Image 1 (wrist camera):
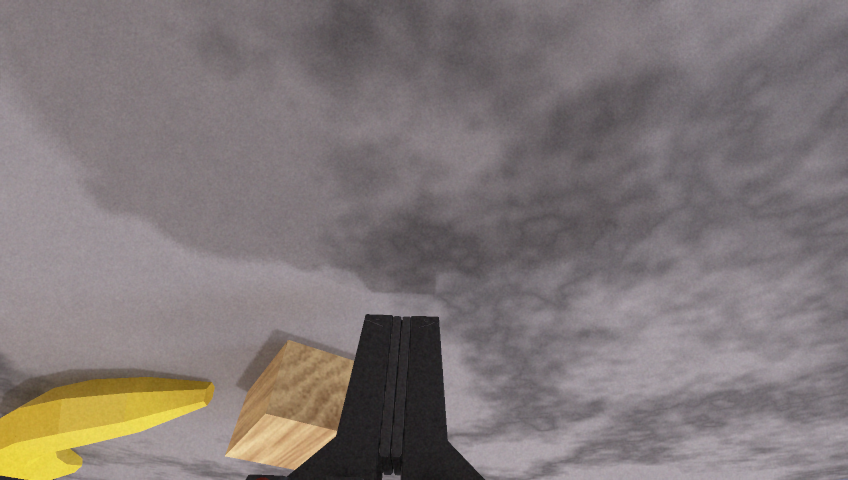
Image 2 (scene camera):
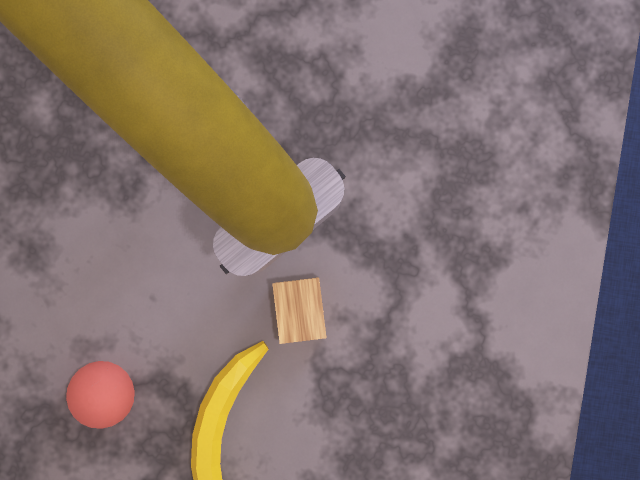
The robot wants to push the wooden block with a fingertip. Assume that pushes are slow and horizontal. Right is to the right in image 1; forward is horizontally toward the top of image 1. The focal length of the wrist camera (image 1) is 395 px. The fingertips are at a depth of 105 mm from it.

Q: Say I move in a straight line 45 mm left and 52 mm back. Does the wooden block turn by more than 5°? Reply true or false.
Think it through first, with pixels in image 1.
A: The push goes from [402, 330] to [285, 404].
In image 1, it goes mostly left.
The center of mass is at [308, 414]. Projected to the push's height, it's at [307, 418].
The push's line passes above the center of mass.
Pushing left, above the center of mass, turns it counterclockwise.
Answer: true

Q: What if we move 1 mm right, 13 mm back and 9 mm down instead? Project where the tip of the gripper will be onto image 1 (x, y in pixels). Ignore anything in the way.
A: [409, 327]

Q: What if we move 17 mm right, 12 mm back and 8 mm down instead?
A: [463, 331]

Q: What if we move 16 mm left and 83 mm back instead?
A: [372, 436]

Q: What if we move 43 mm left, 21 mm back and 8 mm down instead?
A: [273, 340]
